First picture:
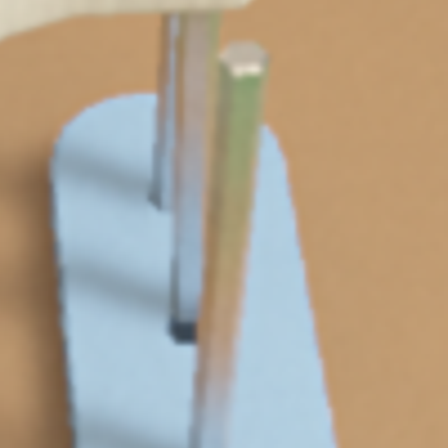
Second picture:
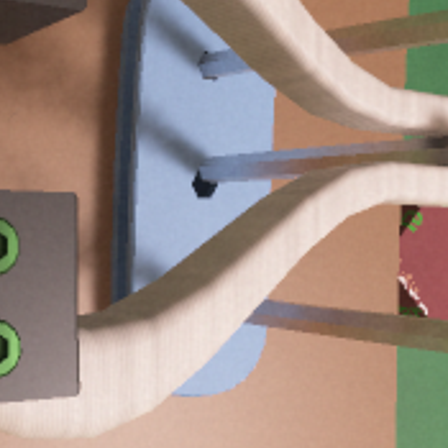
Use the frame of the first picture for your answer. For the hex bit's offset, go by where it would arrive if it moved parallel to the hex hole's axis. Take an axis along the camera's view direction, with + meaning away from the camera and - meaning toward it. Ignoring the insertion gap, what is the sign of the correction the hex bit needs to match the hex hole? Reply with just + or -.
-
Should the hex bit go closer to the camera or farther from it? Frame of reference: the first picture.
Closer
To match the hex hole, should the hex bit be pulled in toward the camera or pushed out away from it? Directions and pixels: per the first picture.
Pulled in
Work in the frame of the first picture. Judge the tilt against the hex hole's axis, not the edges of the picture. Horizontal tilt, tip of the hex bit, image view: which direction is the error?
Right
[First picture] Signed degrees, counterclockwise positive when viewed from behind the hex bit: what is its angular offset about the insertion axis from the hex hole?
-12
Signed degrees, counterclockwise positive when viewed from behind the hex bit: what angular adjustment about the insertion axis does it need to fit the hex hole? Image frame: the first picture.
+12
